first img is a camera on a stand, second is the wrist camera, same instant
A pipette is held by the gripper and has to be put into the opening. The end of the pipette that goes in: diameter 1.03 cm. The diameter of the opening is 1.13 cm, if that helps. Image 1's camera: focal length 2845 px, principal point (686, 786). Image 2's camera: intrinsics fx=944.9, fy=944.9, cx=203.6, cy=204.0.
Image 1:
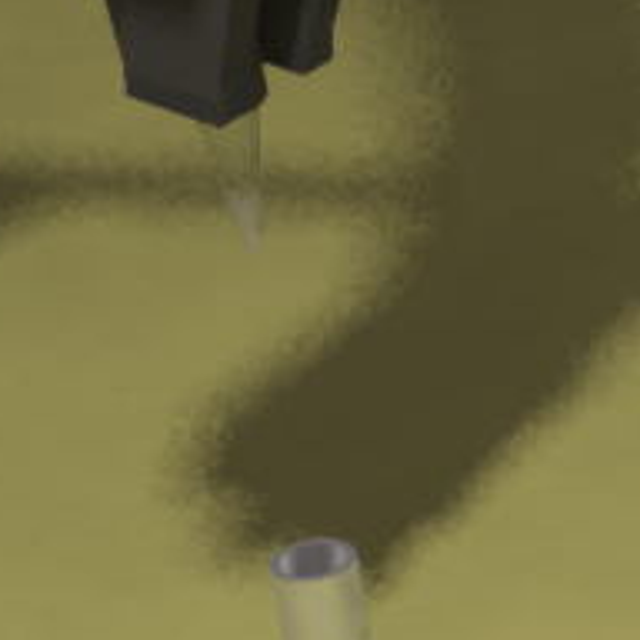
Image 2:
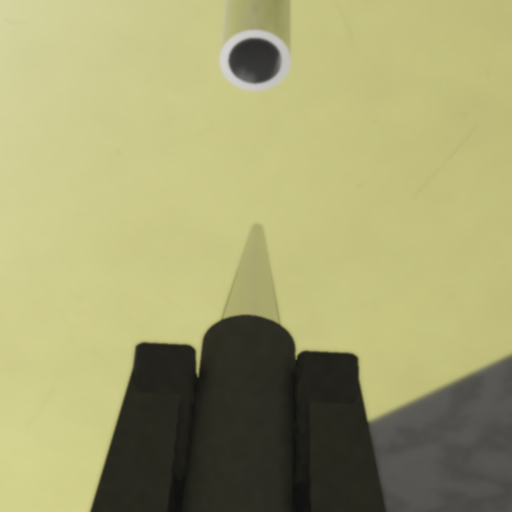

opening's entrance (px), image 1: (312, 559)
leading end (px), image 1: (255, 254)
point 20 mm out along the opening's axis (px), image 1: (293, 453)
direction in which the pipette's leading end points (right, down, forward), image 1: [0.09, 0.81, 0.57]
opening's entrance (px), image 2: (255, 61)
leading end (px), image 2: (257, 227)
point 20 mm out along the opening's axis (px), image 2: (252, 116)
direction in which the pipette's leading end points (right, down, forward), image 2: [0.09, -0.65, 0.76]
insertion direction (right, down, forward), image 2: [0.07, -0.65, 0.76]
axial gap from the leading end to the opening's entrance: 54.0 mm
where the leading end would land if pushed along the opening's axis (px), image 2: (263, 54)
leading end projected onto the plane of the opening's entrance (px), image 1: (310, 553)
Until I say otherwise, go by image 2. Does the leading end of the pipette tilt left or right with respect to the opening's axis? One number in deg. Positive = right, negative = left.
1
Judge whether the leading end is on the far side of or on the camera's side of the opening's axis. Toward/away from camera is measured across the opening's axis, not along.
camera's side
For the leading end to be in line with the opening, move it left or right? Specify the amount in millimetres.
1.8 mm left
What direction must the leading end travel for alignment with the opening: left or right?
left
